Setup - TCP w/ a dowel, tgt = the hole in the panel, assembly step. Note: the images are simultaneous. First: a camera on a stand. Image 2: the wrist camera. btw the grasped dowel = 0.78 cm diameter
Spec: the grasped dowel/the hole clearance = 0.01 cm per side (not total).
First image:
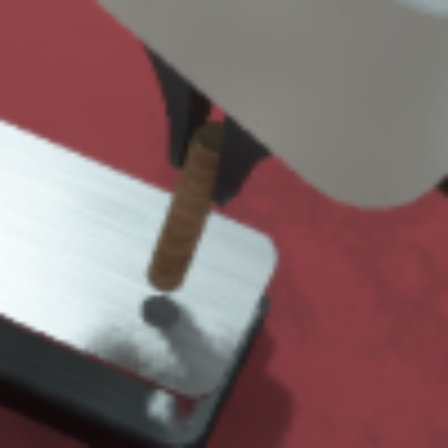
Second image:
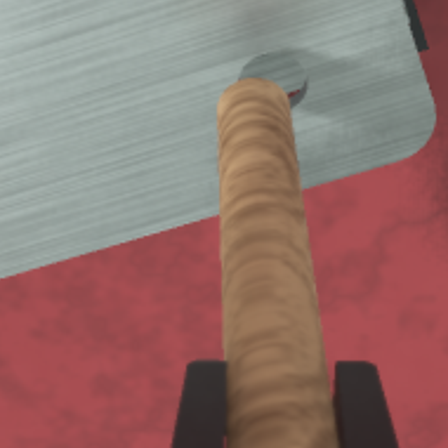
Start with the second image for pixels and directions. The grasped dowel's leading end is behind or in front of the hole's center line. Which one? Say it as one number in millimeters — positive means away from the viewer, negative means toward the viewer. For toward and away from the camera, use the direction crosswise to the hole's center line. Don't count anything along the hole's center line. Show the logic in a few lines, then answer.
The second image: leading end at [253, 107], hole at [272, 83]
The first image: leading end at [165, 276], hole at [159, 312]
Let g be the gap along the axis, d the offset away from the second image's camera, and s the offset to the right in the second image
s ≈ -2.2 mm
In the second image it looks 2.4 mm out along the axis: 0.51 g + 0.86 d + 0.01 s = 2.4
In the first image it looks 7.1 mm out along the axis: 0.49 g - 0.78 d - 0.39 s = 7.1
Solving: g = 8.9 mm, d = -2.4 mm
Answer: -2.4
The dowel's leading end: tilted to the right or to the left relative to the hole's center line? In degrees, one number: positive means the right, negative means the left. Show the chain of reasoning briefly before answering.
Leading end at [253, 107]
30 mm back along its center line: [269, 302]
If it were straight, that would be at [255, 304]
The difference has a component of 14.1 px to the right
At about 12.24 px/mm, that's 14.1 / 12.24 = 1.2 mm
Its tail end leans asin(1.2 / 30) = 2° that way, so its leading end points to the left
Answer: -2
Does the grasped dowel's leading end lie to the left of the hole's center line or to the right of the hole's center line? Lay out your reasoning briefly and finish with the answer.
Leading end at [253, 107], hole at [272, 83]
Gap along the axis ≈ 8.8 mm
Pushed straight in, it lands at [252, 65]
Its miss has a component of 19.5 px to the left
Scale that way ≈ 8.73 px/mm
Offset = 19.5 / 8.73 = 2.2 mm
Answer: left
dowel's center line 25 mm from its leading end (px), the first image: [187, 215]
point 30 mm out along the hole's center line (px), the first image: [181, 237]
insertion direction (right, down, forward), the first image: [-0.02, 0.51, 0.86]
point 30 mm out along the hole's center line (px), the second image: [280, 256]
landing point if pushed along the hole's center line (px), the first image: [159, 297]
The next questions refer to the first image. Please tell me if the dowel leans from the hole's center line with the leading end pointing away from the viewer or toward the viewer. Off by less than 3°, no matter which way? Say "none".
none
